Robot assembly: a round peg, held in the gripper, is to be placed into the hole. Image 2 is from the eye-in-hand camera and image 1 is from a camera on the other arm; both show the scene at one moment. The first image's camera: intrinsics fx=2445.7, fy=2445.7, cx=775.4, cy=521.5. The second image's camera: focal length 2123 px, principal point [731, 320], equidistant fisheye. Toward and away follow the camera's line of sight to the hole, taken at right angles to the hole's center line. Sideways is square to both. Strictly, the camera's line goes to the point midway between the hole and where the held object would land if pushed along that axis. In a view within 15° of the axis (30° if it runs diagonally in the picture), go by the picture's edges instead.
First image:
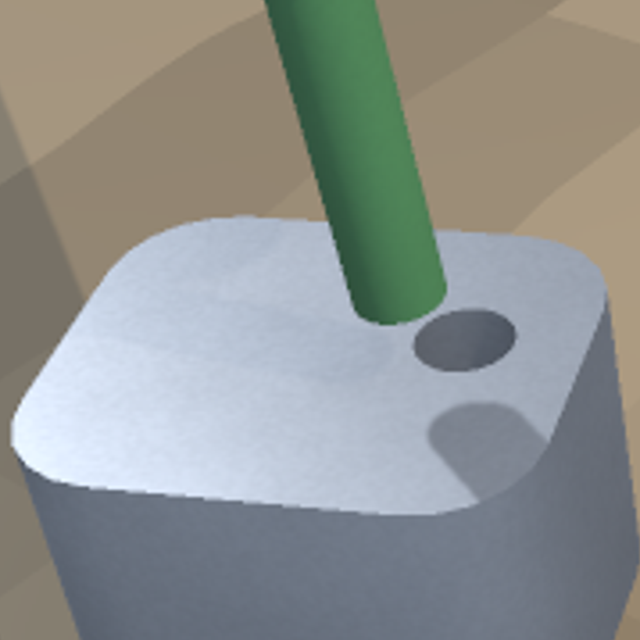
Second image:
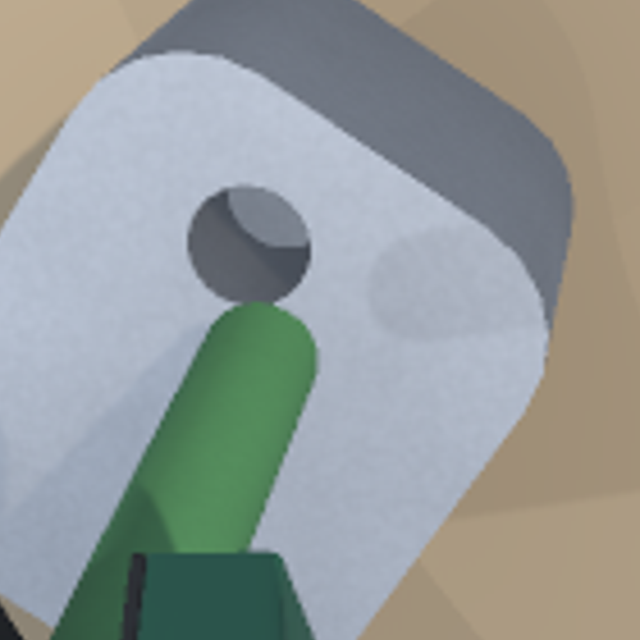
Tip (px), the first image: [399, 294]
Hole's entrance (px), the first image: [464, 340]
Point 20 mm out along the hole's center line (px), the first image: [427, 130]
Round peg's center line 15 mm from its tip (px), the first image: [356, 134]
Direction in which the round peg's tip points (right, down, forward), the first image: [0.11, 0.73, 0.68]
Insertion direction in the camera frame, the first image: [0.06, 0.75, 0.66]
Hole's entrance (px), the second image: [248, 246]
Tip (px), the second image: [260, 357]
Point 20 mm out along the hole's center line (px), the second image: [178, 355]
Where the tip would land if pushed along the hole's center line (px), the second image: [282, 316]
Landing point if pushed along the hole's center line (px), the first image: [415, 371]
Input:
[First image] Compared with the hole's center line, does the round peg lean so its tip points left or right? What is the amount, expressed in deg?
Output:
3 deg right
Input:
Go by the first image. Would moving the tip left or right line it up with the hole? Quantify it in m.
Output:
0.004 m right
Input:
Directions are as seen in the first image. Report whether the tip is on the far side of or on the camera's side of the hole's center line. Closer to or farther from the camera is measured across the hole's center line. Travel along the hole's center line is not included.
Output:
Camera's side
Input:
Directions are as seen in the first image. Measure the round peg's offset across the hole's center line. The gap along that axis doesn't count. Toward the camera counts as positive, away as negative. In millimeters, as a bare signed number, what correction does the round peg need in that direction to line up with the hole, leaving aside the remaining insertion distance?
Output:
-3
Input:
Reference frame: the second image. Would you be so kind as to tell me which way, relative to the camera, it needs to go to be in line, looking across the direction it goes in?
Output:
Toward the camera
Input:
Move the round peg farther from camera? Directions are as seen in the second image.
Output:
No
